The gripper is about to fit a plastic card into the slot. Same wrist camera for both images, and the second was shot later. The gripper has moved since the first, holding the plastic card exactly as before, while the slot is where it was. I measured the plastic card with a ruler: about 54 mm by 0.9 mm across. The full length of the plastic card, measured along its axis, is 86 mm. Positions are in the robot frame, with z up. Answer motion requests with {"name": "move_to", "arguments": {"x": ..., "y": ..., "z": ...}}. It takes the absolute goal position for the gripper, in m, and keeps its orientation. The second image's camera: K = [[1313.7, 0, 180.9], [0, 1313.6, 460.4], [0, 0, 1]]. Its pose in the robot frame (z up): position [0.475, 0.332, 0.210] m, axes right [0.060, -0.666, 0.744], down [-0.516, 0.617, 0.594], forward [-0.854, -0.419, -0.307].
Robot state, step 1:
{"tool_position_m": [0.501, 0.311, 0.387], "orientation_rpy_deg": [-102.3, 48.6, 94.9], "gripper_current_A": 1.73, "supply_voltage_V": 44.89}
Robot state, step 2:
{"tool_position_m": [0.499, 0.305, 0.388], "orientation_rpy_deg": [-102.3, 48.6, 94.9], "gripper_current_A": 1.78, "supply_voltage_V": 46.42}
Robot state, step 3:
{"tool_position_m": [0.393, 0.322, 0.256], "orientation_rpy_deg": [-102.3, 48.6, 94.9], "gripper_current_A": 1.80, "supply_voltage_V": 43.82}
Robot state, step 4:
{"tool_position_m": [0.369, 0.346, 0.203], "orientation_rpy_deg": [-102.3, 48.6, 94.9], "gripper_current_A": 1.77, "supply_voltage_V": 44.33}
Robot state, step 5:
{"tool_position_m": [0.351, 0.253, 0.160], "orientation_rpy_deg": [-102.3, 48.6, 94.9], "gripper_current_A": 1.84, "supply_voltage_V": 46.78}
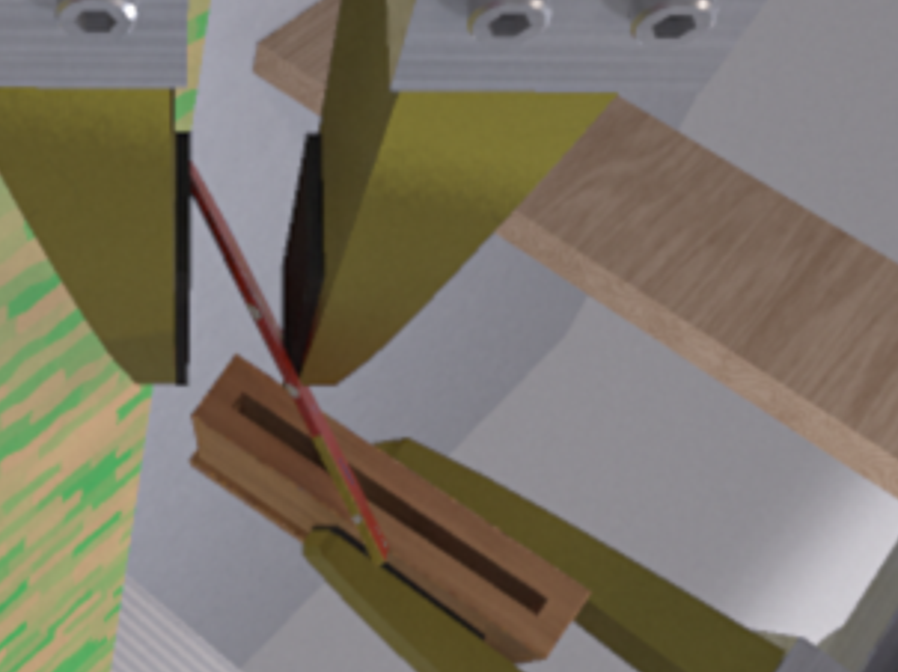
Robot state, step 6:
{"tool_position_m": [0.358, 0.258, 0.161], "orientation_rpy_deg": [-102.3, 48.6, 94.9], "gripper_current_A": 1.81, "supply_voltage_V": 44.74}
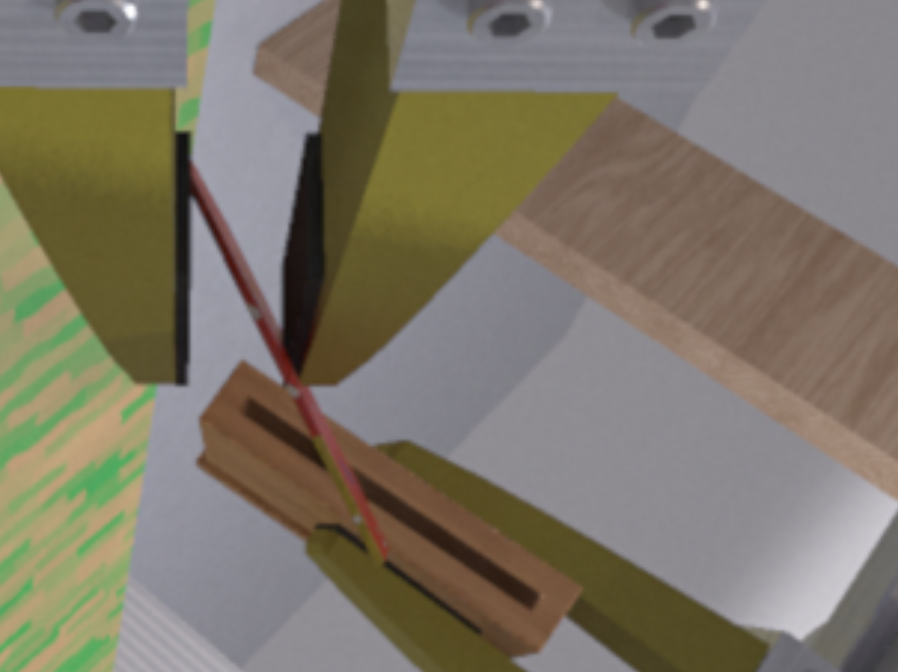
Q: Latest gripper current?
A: 1.81 A

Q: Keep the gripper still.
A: {"name": "move_to", "arguments": {"x": 0.358, "y": 0.258, "z": 0.161}}

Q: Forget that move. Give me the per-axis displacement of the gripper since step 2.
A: [-0.141, -0.047, -0.227]
